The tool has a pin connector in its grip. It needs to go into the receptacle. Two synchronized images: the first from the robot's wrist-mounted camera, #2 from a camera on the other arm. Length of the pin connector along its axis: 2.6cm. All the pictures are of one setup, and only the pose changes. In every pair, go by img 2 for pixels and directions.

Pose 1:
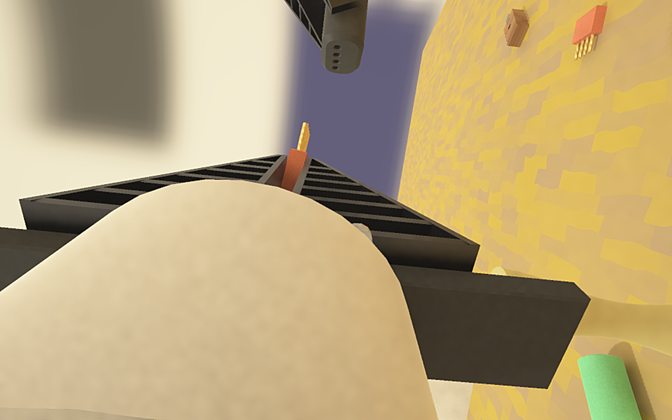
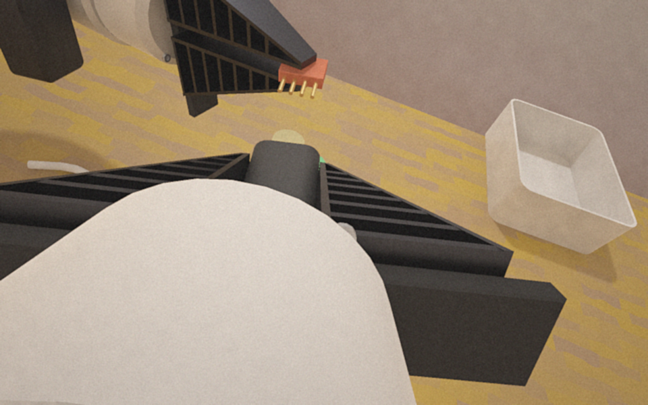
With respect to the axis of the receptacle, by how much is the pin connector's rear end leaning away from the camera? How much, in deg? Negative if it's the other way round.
-8.0

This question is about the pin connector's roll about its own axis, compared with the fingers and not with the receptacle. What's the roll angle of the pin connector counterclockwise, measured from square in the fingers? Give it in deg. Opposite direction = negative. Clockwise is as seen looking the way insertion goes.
0.3

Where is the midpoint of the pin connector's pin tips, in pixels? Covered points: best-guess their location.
[295, 94]

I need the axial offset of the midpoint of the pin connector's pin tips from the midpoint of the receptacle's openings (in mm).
30.2 mm

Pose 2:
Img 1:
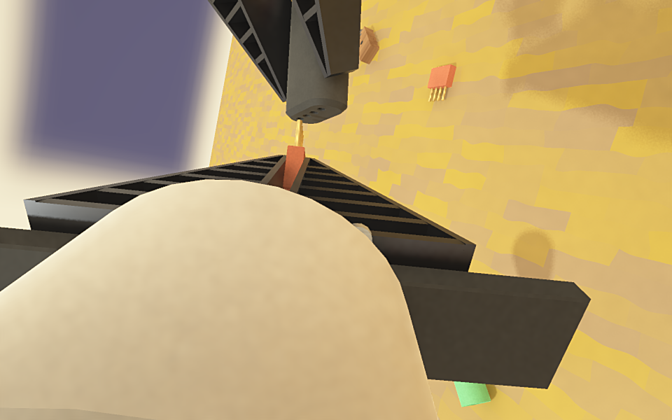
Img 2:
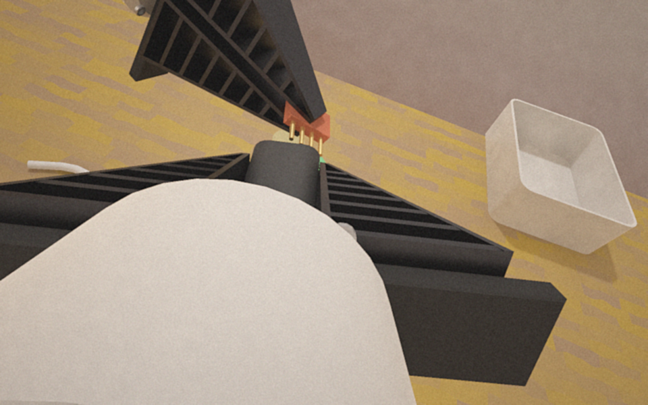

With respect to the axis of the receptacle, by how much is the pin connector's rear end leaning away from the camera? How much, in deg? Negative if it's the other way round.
-5.0

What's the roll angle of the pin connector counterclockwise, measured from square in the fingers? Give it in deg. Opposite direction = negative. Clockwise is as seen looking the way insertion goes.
0.0

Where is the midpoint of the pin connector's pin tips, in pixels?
[306, 147]

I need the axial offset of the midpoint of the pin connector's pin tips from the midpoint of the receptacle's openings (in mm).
3.9 mm

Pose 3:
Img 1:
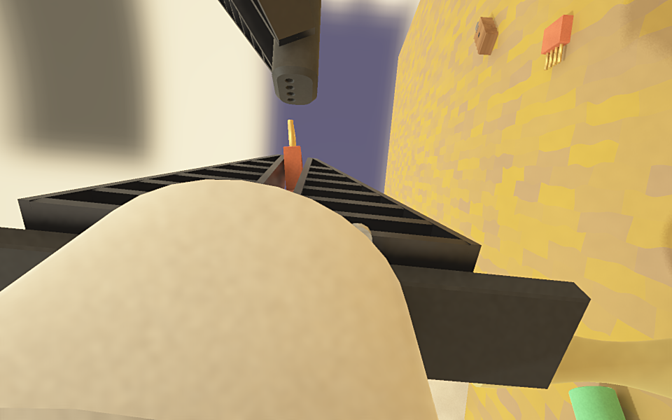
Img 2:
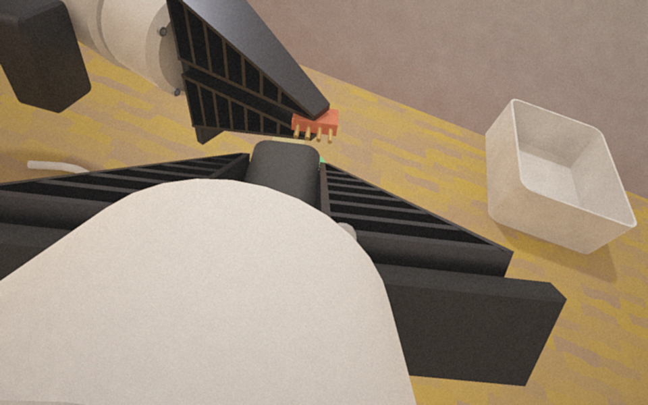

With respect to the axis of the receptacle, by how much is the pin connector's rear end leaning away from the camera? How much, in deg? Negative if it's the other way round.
6.5

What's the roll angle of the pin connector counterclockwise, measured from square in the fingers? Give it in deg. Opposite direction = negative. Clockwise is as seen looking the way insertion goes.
-0.1

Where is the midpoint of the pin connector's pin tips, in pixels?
[312, 139]

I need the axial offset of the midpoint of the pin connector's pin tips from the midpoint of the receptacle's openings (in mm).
10.5 mm

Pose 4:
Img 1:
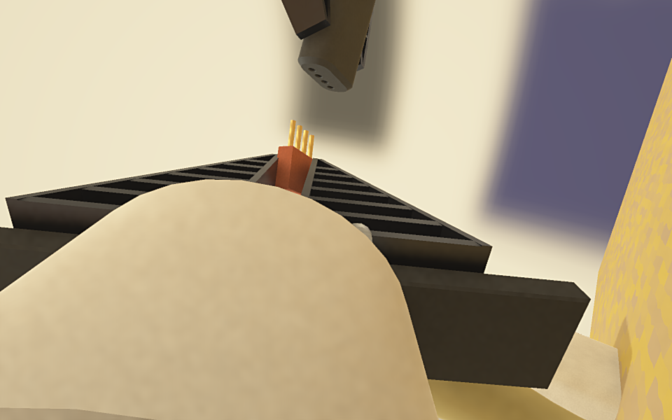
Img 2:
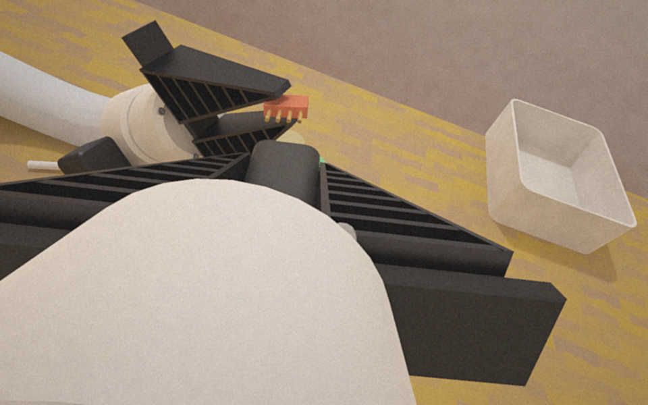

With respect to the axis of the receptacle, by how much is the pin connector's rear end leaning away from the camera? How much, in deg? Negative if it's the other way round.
11.5

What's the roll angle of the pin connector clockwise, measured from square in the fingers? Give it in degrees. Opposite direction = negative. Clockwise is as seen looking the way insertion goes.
-26.5

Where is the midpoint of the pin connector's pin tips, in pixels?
[283, 120]

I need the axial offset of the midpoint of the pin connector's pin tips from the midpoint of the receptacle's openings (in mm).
22.8 mm

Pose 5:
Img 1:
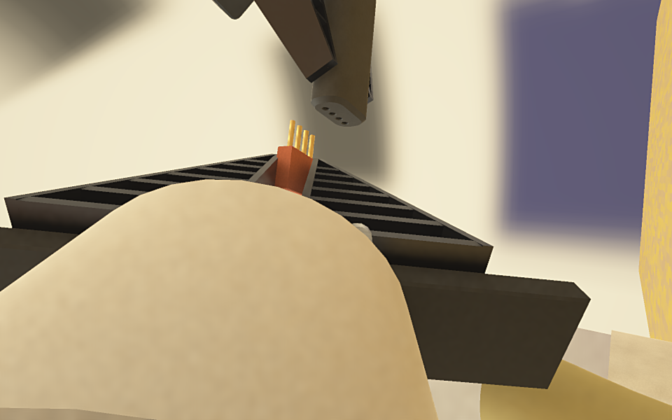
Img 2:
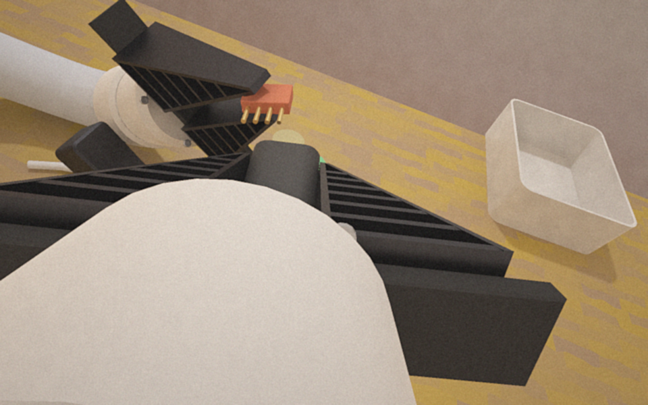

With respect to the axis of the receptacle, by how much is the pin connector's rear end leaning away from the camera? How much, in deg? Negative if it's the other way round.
0.0

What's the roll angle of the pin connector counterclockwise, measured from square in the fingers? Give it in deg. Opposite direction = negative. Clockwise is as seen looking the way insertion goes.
28.3

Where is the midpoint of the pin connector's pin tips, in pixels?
[261, 122]

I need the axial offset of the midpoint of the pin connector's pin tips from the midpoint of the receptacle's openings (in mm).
9.6 mm
